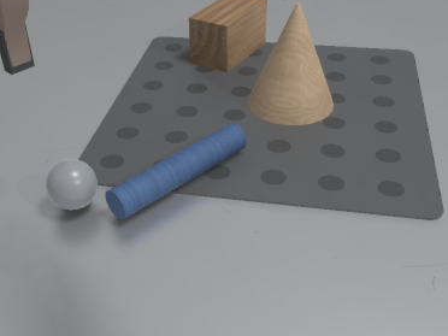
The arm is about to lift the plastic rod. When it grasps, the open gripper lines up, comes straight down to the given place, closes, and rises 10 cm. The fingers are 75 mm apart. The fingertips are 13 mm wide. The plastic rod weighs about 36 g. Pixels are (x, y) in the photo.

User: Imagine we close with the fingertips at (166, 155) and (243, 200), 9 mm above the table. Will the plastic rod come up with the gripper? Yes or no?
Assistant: Yes
